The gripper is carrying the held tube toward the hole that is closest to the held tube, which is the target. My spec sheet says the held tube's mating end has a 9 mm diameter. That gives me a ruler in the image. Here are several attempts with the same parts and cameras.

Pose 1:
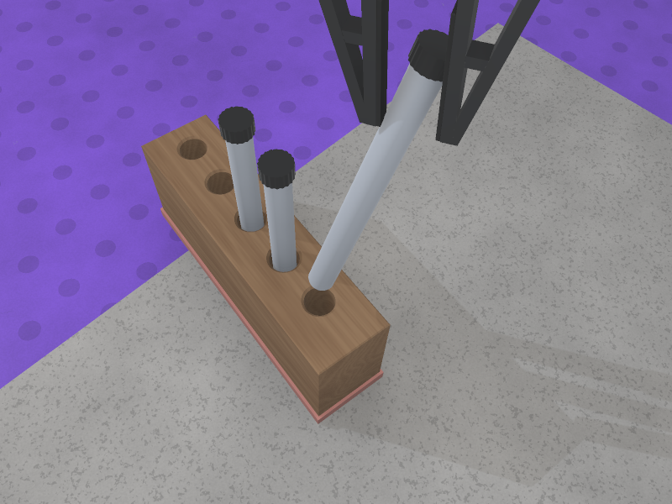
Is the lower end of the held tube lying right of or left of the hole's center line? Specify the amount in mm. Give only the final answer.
Right, 0.2 mm

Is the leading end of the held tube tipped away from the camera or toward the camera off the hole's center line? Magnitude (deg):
Toward, 5°

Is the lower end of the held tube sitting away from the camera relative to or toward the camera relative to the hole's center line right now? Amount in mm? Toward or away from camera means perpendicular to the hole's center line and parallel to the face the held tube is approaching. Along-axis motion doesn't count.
Away, 0.6 mm

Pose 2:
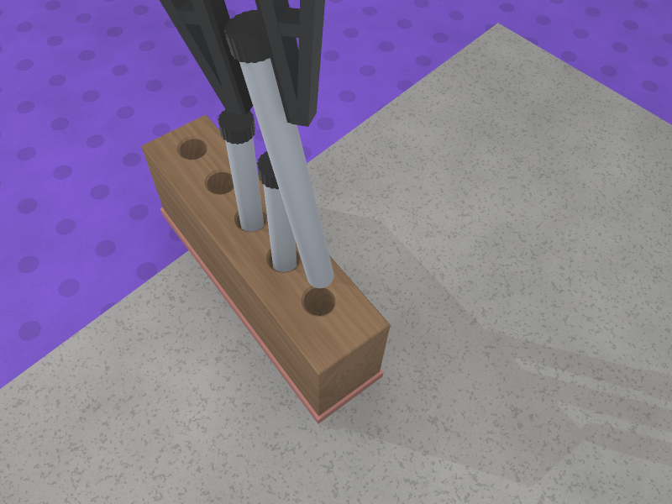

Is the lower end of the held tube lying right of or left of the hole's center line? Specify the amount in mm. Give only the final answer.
Right, 0.4 mm

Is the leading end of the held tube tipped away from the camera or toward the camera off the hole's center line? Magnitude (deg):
Toward, 4°

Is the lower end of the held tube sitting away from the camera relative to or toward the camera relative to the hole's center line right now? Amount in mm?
Toward, 0.2 mm

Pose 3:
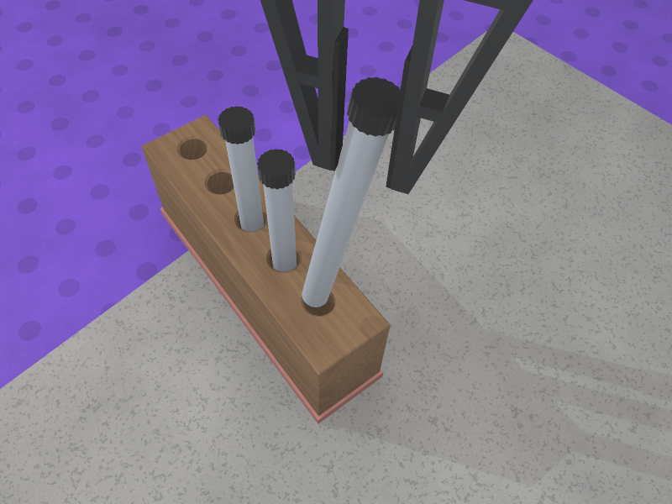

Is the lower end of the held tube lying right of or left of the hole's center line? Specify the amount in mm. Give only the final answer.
Left, 1.7 mm

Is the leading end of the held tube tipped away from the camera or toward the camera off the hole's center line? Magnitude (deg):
Away, 3°

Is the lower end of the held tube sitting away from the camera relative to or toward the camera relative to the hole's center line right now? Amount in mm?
Toward, 4.4 mm

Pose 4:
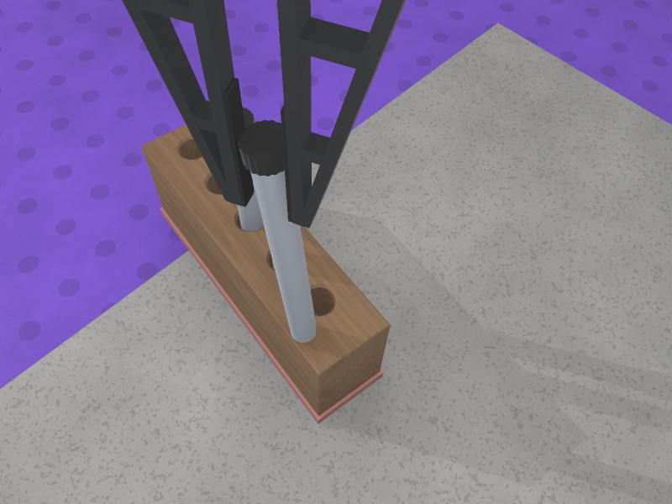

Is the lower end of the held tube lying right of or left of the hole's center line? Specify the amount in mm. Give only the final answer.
Left, 5.7 mm

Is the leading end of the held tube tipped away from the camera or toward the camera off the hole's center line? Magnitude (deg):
0°

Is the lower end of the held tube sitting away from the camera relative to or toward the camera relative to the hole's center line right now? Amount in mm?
Toward, 12.9 mm

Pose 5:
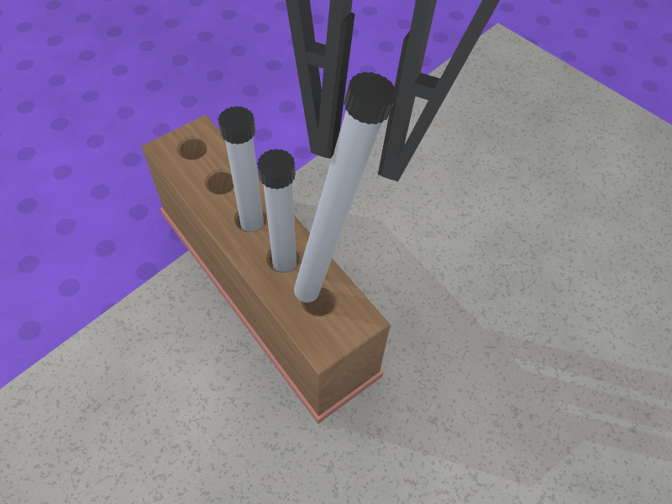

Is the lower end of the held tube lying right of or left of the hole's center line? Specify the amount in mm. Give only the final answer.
Left, 4.8 mm

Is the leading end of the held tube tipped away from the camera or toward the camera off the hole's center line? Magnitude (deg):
0°

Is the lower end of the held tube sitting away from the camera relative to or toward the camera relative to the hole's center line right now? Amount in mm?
Away, 1.9 mm

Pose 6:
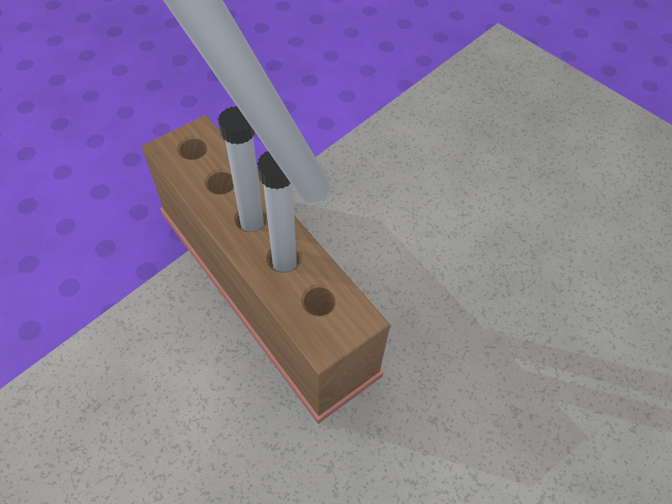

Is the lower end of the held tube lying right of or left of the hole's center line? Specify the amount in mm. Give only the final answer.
Left, 1.3 mm

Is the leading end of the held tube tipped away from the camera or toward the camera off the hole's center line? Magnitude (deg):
Away, 6°

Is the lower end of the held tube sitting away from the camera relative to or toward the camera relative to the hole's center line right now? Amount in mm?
Away, 1.3 mm

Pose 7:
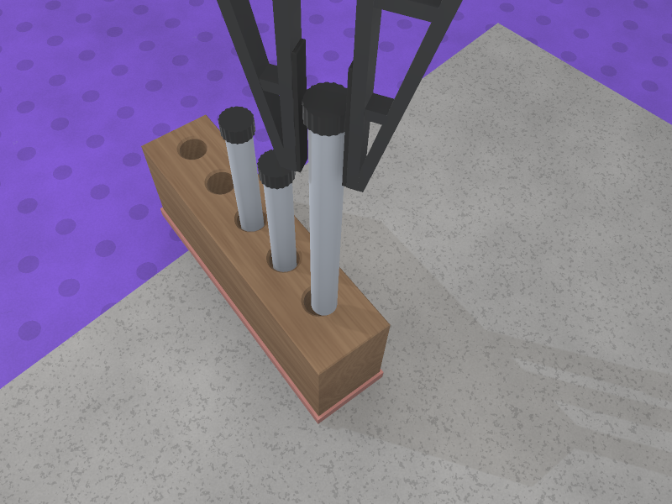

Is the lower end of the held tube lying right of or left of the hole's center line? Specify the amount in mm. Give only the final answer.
Right, 1.6 mm

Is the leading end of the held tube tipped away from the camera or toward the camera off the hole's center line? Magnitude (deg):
0°

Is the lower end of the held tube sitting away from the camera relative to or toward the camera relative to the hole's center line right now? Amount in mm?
Toward, 3.9 mm

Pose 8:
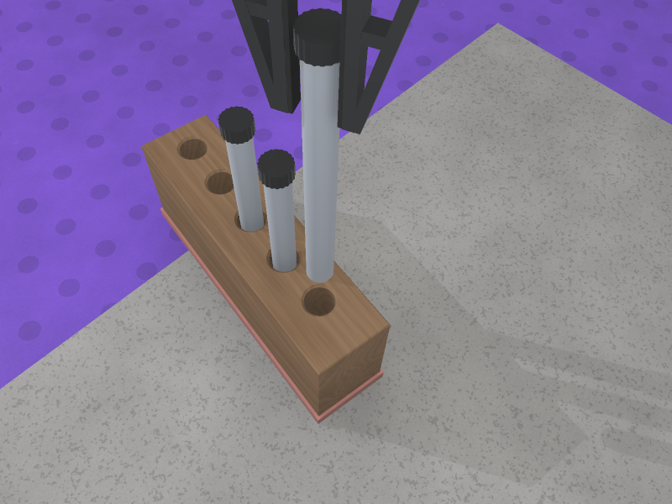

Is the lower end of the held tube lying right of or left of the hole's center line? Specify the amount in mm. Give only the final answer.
0.0 mm

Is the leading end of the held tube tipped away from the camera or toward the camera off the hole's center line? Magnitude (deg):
0°

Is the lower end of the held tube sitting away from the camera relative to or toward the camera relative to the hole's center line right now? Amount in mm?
0.0 mm
